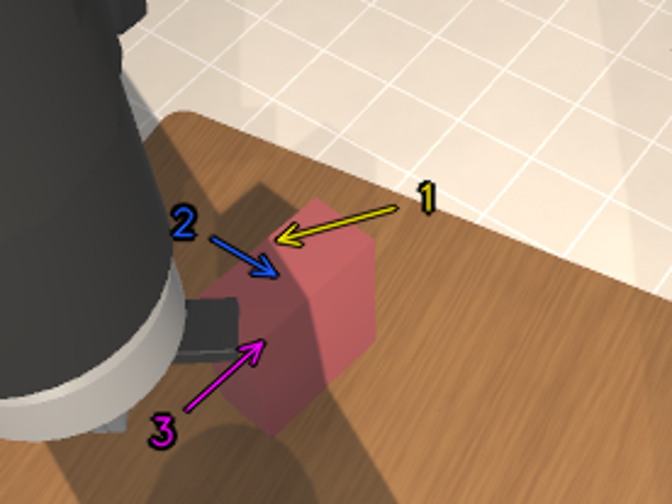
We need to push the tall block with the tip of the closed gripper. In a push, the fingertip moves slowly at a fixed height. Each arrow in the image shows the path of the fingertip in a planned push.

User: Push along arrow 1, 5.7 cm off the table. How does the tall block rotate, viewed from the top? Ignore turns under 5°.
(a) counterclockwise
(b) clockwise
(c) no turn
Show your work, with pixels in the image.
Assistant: The push goes from (394, 208) to (279, 240).
In the image, it goes mostly left.
The center of mass is at (292, 324). Projected to the push's height, it's at (287, 296).
The push's line passes above the center of mass.
Pushing left, above the center of mass, turns it counterclockwise.
Answer: a
